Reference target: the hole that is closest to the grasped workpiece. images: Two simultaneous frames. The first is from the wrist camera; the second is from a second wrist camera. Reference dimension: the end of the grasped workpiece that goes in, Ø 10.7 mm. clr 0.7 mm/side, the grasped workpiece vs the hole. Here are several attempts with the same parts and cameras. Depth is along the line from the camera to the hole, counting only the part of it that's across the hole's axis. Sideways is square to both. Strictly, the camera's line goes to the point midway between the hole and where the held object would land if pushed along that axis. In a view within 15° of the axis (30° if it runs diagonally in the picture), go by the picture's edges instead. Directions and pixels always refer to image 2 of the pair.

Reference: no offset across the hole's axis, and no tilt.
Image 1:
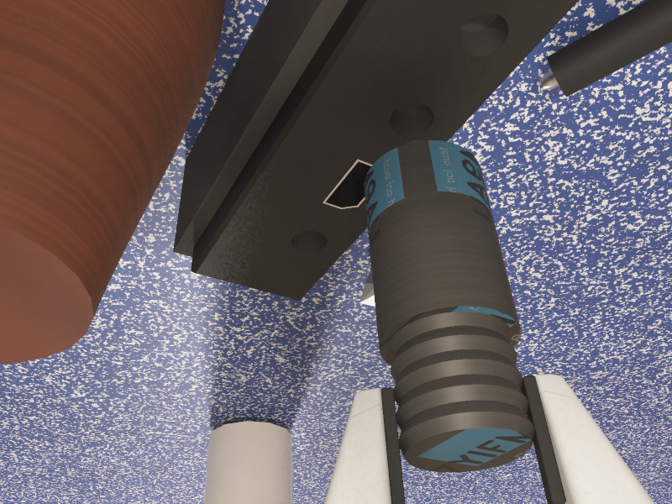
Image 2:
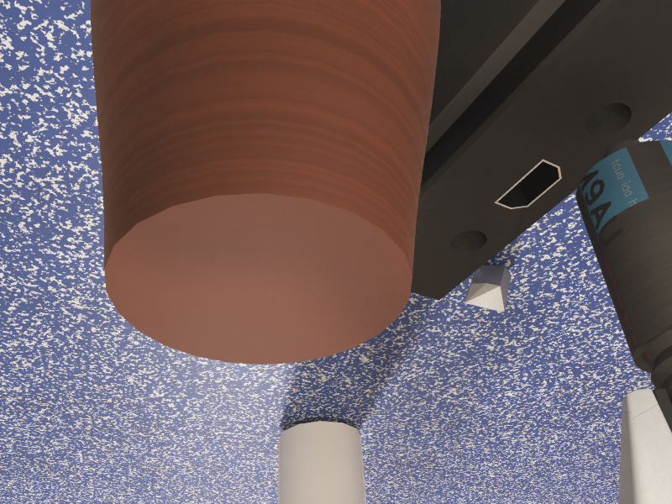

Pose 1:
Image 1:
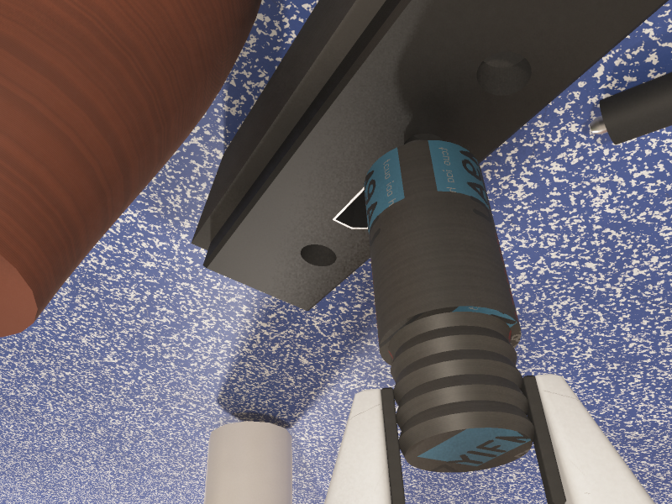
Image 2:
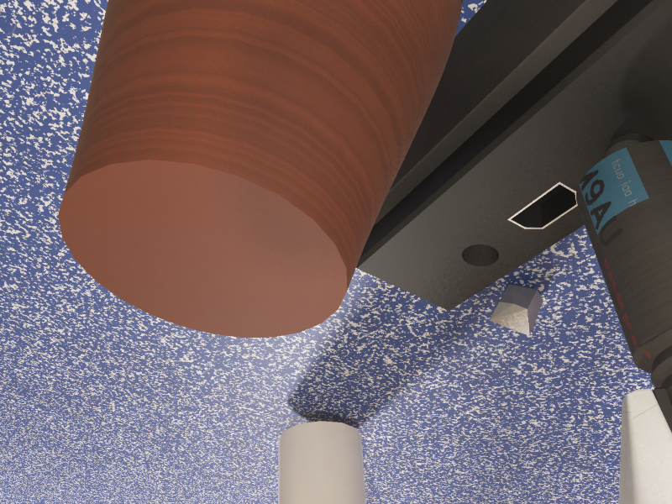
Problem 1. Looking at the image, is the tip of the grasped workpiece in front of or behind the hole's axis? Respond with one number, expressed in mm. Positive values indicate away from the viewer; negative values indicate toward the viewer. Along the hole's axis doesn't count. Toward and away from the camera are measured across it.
-1.1

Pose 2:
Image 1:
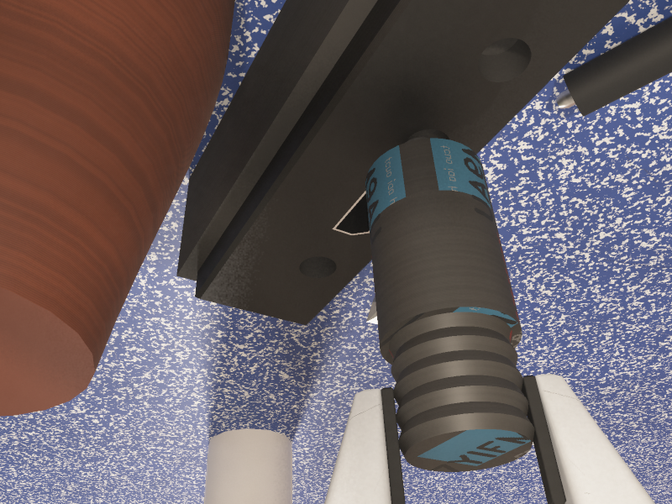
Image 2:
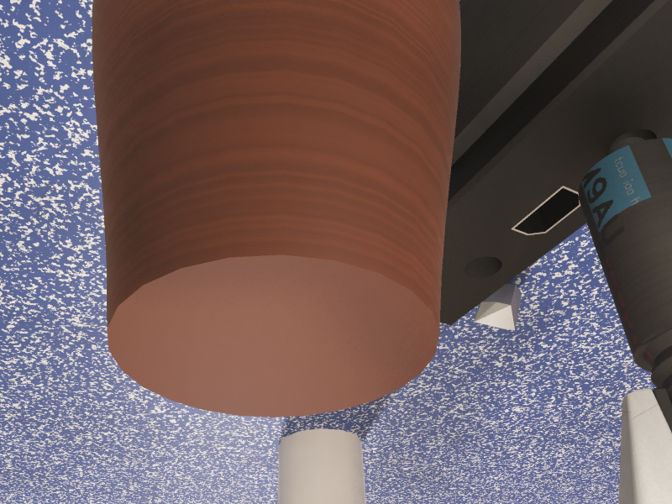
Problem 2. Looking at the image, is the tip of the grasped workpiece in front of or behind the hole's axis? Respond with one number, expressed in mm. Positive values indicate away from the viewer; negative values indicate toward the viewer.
-1.4
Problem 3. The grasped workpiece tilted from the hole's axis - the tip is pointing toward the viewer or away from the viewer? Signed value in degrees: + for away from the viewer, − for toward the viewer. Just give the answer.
-0.7

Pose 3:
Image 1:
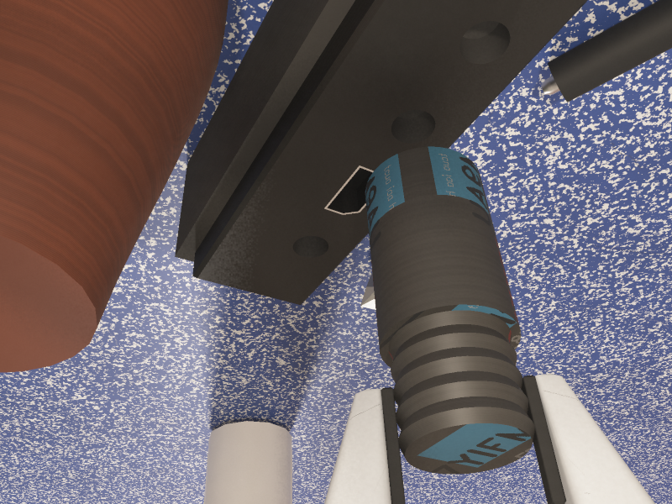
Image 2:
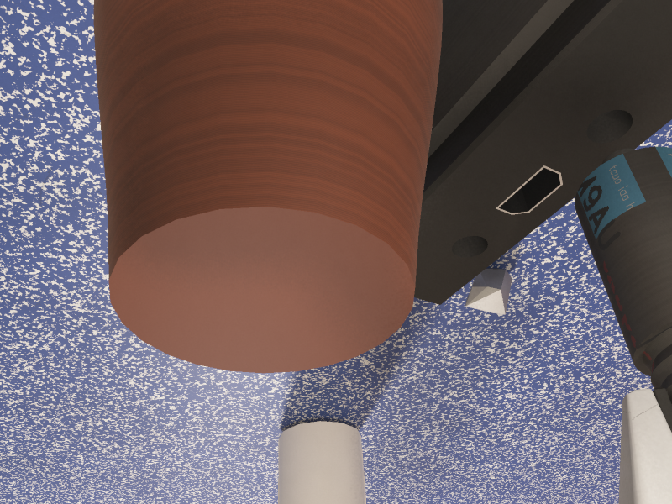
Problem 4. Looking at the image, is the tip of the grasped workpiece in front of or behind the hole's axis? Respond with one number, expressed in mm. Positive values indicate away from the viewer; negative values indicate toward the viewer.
1.4
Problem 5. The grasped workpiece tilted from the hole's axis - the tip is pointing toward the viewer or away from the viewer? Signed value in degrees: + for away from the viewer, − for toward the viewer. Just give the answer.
2.5

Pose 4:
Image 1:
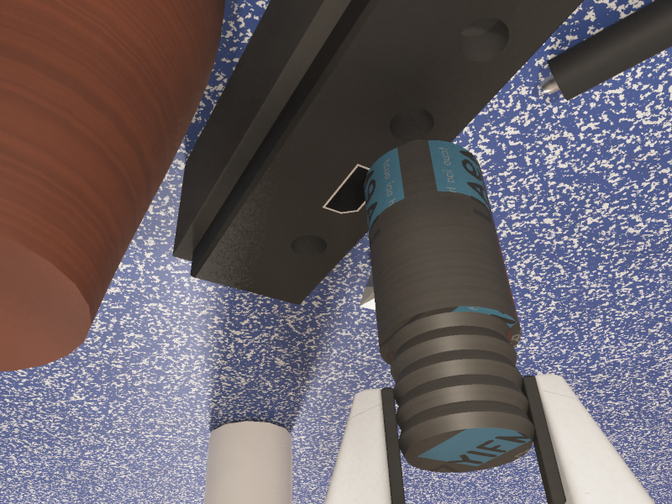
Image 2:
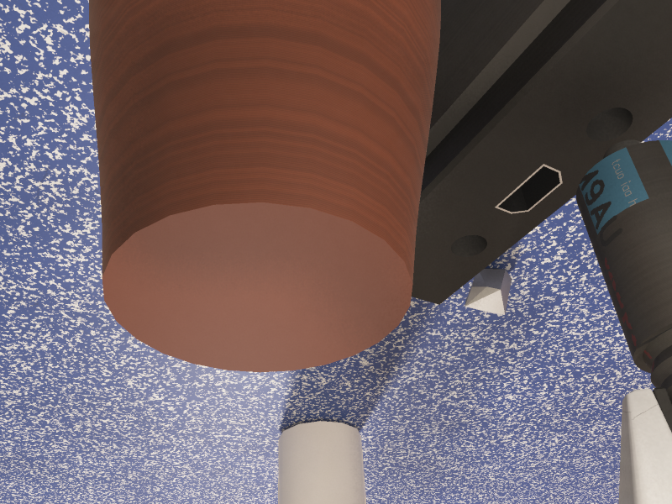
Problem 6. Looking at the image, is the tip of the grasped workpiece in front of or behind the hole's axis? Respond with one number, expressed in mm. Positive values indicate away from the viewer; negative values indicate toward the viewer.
-0.2
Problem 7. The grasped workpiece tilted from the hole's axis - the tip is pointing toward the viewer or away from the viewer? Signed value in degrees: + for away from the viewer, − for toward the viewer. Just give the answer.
-0.1

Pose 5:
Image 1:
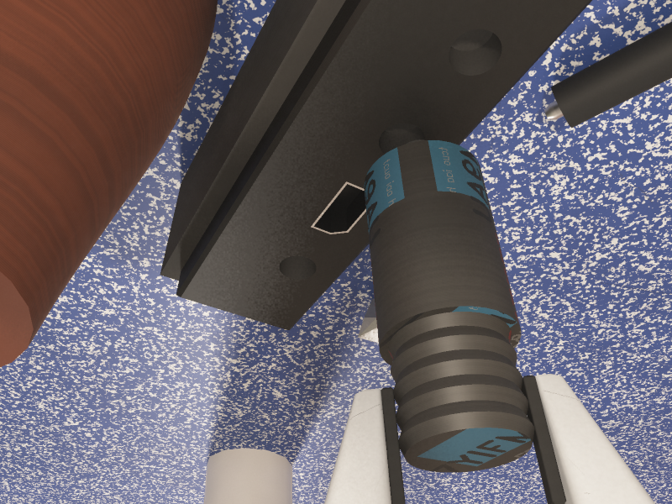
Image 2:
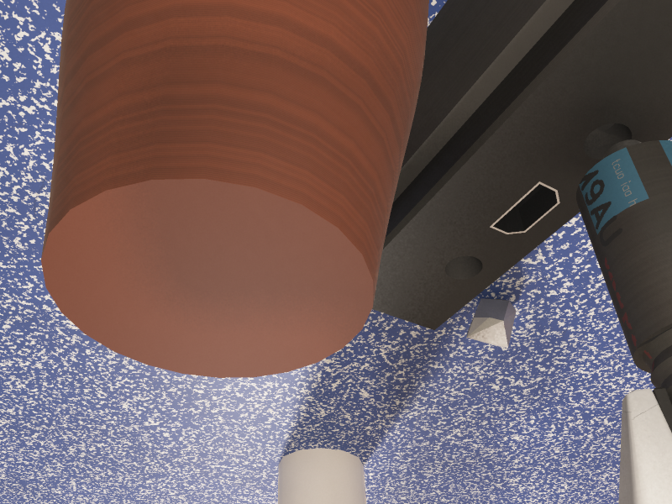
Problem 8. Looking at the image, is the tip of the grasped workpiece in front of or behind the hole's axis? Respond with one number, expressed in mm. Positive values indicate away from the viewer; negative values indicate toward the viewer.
3.7
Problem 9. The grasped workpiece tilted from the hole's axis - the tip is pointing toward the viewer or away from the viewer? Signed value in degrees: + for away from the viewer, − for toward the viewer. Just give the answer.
-4.3
